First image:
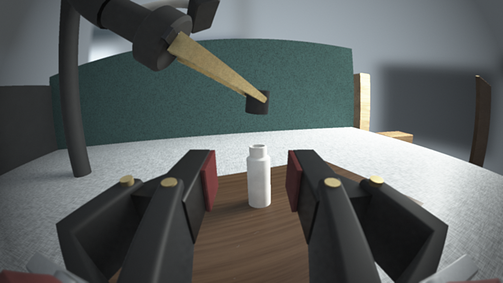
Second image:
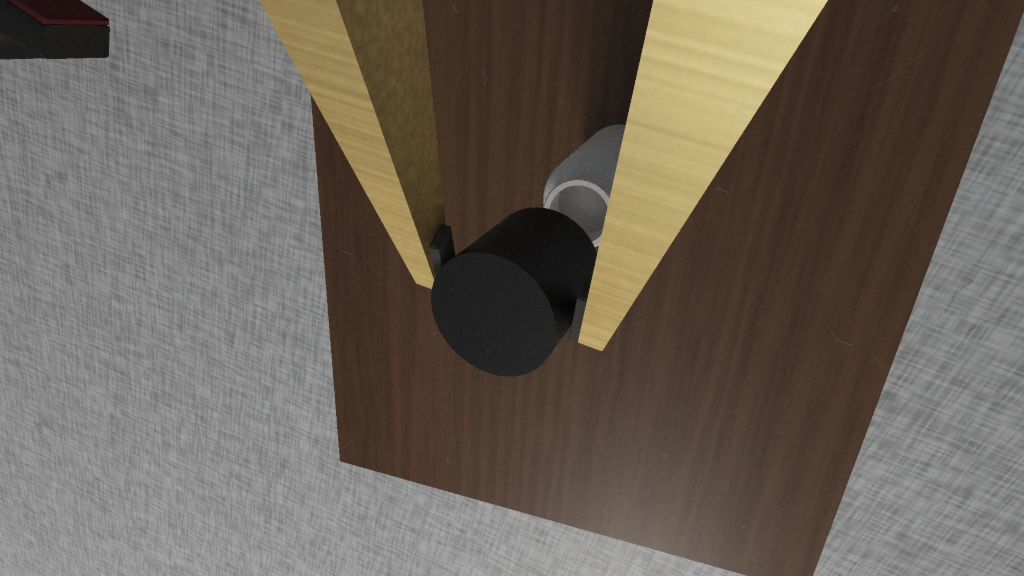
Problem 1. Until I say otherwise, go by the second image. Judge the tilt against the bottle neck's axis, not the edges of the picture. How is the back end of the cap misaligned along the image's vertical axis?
Tilted down
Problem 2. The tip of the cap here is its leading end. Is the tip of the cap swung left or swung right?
It's swung right.
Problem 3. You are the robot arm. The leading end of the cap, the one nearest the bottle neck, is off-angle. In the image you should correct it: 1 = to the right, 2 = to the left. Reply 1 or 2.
2
